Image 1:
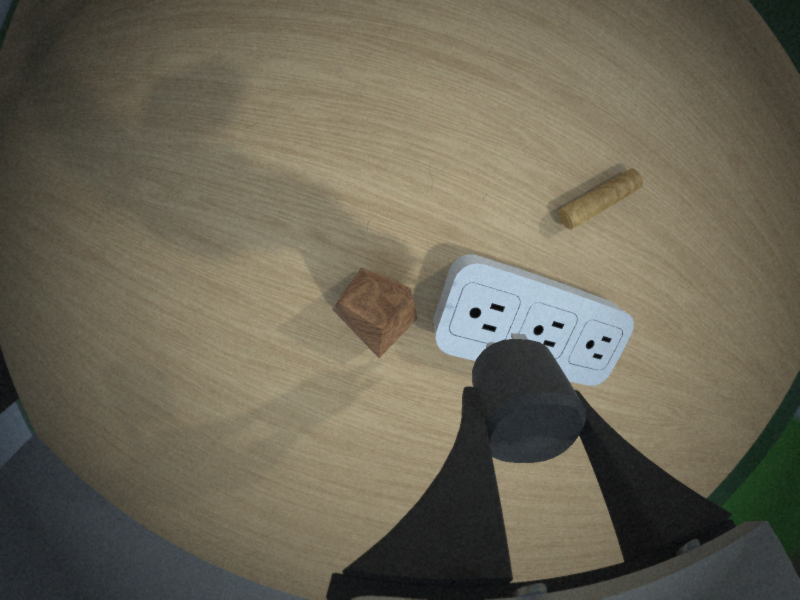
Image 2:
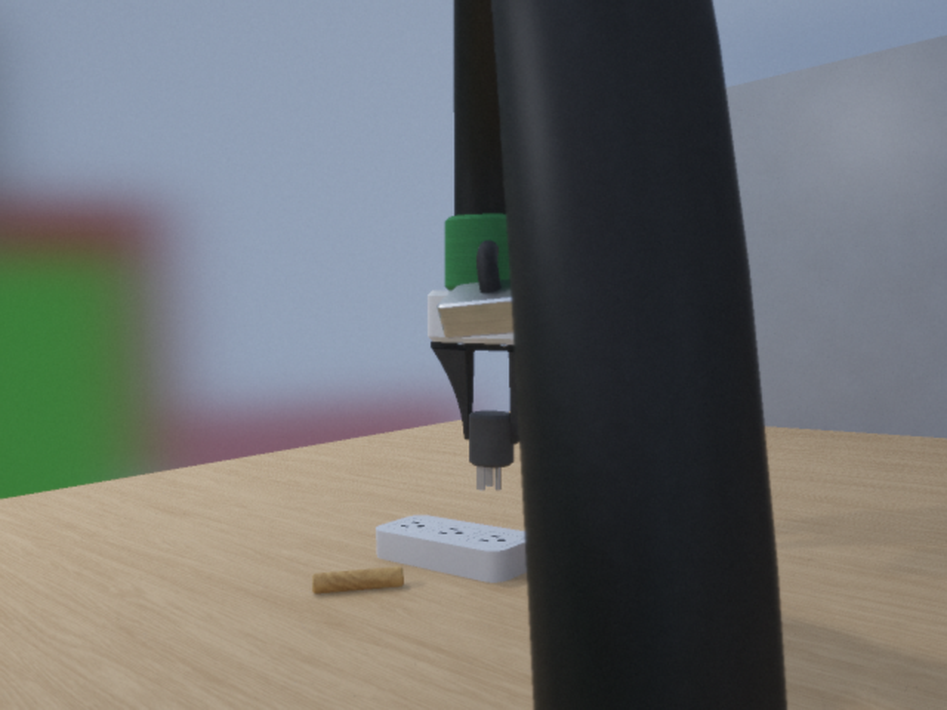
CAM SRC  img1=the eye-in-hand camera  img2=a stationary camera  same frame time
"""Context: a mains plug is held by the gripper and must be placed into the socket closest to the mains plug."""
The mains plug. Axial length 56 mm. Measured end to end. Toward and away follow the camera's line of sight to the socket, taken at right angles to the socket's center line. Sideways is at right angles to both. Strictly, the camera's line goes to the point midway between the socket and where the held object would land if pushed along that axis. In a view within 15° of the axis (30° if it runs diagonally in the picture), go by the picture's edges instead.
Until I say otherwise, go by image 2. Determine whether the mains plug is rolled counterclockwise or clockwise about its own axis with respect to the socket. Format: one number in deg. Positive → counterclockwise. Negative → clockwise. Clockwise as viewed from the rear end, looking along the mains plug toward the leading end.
12

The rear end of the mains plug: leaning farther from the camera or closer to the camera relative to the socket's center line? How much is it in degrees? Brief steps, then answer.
If it were straight, the mains plug would be seen about 78° from end-on
It's seen about 76° from end-on
Its rear end leans 78 - 76 = 2° closer to the camera, so its leading end points farther from the camera
Answer: 2 degrees closer

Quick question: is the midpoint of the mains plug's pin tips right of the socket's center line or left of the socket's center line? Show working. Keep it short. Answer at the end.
Leading end at (491,488), socket at (495,539)
Gap along the axis ≈ 37.7 mm
Pushed straight in, it lands at (493,539)
Its miss has a component of 1.7 px left
Scale that way ≈ 1.36 px/mm
Offset = 1.7 / 1.36 = 1.2 mm
Answer: left

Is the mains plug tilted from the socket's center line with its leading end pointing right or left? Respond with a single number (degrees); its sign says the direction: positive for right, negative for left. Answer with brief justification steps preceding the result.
Leading end at (491,488)
50 mm back along its center line: (491,421)
If it were straight, that would be at (488,421)
The difference has a component of 3.1 px right
At about 1.37 px/mm, that's 3.1 / 1.37 = 2.3 mm
Its rear end leans asin(2.3 / 50) = 3° that way, so its leading end points left
Answer: -3
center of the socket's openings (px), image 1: (485,315)
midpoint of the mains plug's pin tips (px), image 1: (503,346)
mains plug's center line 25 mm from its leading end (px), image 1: (516,378)
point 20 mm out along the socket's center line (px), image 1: (493,331)
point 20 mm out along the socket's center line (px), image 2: (494,512)
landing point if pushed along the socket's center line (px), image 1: (486,313)
